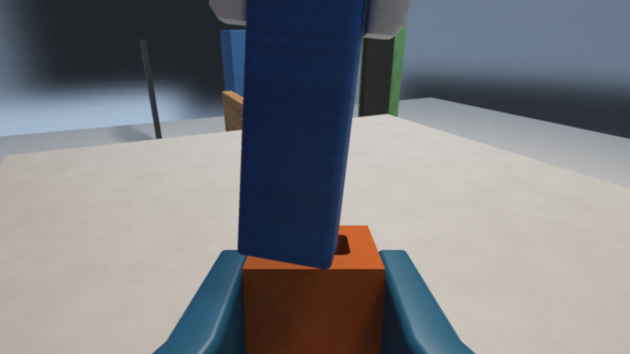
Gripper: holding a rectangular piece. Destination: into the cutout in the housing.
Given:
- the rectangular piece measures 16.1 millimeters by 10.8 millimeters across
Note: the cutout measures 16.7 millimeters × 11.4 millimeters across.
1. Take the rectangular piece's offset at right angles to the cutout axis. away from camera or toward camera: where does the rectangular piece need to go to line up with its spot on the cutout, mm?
away from camera, 19.7 mm
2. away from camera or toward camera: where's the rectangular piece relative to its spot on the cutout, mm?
toward camera, 19.7 mm
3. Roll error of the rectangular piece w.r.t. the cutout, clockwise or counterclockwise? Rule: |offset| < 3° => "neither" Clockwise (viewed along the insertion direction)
Clockwise
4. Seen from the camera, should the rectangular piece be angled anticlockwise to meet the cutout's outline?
Yes
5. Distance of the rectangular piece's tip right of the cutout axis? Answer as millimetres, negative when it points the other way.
-4.9
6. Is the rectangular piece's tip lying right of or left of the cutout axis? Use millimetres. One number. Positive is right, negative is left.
-4.9
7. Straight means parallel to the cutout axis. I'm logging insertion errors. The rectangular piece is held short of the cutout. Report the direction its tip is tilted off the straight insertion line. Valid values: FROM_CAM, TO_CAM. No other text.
FROM_CAM
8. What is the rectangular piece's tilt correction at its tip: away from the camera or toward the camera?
The tip needs 2° toward the camera.
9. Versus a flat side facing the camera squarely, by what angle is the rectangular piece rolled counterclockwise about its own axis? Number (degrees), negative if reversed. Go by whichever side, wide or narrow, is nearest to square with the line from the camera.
-12
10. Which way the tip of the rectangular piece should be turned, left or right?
It should be turned to the right.
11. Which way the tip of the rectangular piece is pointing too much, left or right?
It points too much to the left.
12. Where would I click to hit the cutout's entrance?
(313, 244)
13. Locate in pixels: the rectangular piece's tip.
(289, 247)
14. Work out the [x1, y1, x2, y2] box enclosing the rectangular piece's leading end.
[234, 227, 338, 270]
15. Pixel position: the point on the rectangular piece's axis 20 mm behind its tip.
(298, 135)
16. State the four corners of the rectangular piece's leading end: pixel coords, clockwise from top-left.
(256, 227), (338, 241), (330, 270), (234, 253)
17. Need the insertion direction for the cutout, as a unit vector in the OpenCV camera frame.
[0.00, 0.97, 0.23]
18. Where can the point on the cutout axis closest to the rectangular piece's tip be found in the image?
(313, 210)
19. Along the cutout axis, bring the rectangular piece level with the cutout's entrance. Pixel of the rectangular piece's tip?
(290, 290)
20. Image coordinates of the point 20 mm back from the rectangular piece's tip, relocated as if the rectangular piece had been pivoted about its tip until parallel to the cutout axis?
(287, 134)
